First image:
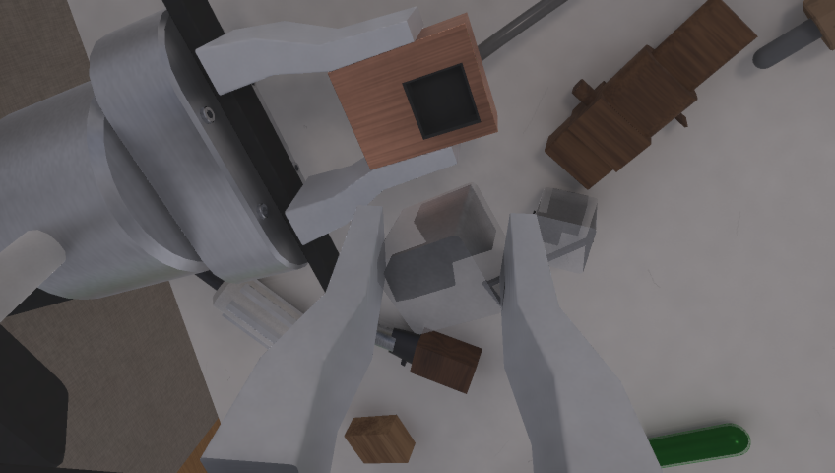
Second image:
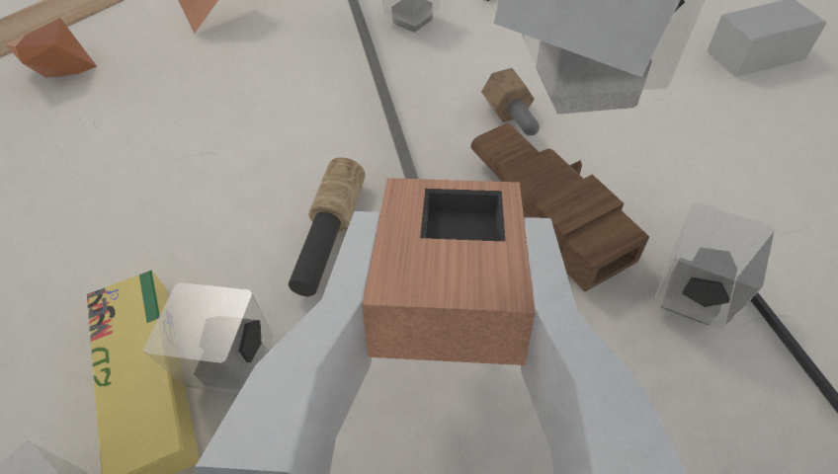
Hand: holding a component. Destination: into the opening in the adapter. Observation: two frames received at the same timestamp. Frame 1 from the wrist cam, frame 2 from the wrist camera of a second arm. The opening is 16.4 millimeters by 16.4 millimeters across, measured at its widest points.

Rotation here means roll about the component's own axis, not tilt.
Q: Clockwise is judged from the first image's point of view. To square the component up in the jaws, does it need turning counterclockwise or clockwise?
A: clockwise
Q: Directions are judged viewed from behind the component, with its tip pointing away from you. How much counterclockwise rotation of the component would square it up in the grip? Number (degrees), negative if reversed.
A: -32
